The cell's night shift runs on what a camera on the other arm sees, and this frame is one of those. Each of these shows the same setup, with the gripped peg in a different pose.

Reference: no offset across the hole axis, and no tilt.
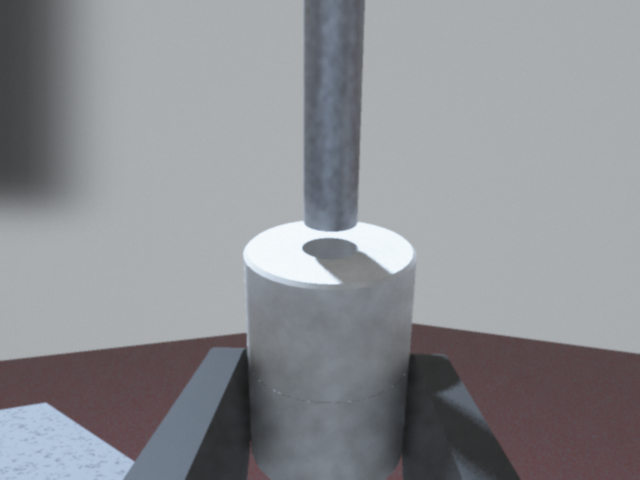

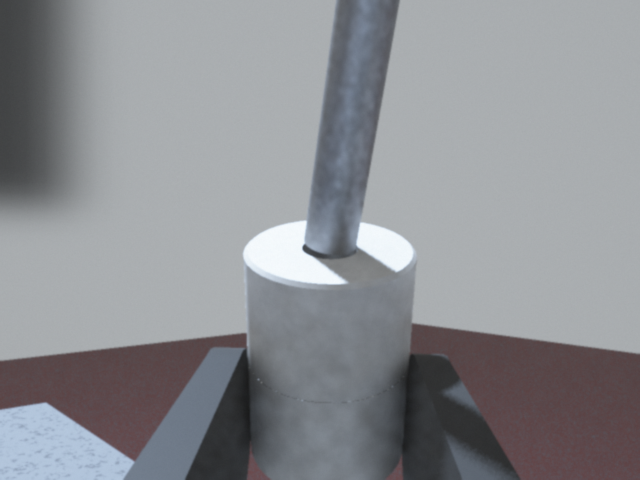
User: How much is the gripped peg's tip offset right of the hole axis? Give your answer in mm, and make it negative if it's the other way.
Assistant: 0.0
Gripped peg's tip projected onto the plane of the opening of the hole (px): (329, 247)
